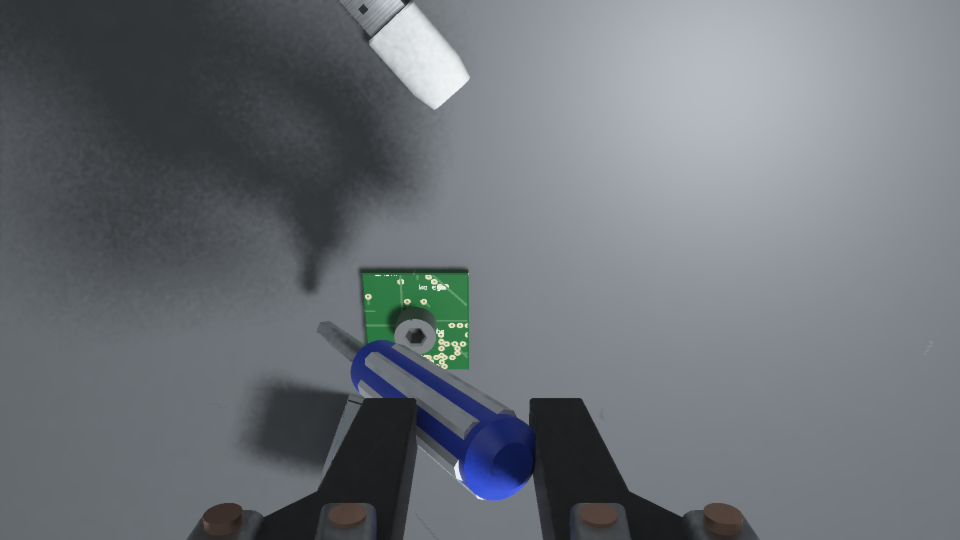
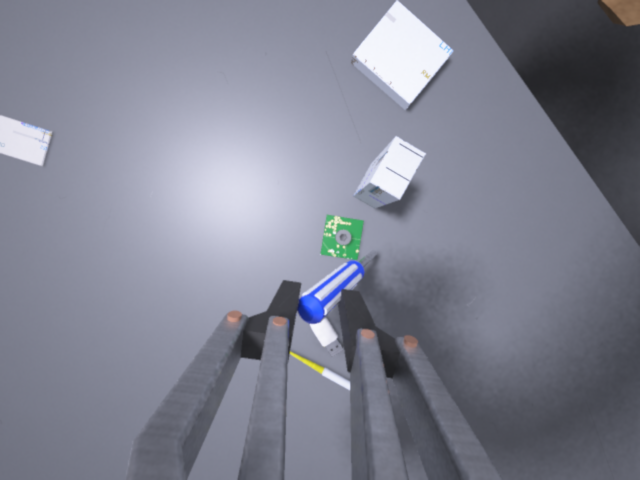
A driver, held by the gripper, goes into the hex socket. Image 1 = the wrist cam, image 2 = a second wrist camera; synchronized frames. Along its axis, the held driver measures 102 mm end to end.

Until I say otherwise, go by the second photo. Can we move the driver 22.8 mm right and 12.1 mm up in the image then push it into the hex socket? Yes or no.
No. That move goes the wrong way. Swing the driver's back end 30 deg right and 10 deg up in the image, pivoting on its leading end. Move the driver 22.8 mm left and 12.1 mm up in the image. Then slide it straight in.
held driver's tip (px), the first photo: (325, 329)
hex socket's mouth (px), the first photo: (415, 337)
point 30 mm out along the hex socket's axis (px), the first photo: (406, 397)
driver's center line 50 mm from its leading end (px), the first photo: (389, 376)
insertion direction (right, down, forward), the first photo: [0.00, -0.44, 0.90]
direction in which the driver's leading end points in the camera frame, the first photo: [-0.47, -0.14, 0.87]
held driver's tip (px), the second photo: (373, 253)
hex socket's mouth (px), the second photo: (343, 237)
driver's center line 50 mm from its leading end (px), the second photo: (350, 274)
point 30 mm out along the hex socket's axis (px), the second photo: (348, 238)
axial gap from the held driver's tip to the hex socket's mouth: 9.5 mm
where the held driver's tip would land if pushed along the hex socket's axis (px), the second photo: (371, 252)
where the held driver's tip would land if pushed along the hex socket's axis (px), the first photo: (331, 312)
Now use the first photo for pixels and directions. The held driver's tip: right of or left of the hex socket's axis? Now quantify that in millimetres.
left, 25.7 mm
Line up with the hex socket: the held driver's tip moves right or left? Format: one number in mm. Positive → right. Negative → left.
+25.7
